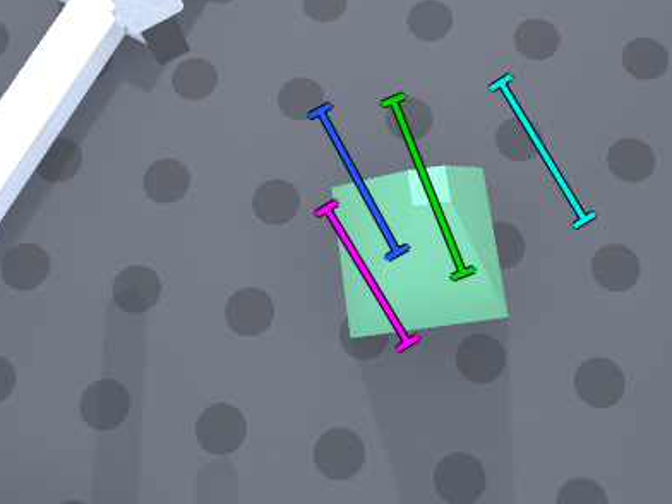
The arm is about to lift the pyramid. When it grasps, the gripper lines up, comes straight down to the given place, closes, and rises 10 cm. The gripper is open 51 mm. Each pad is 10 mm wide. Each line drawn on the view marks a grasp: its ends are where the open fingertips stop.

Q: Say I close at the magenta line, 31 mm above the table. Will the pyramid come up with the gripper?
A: No
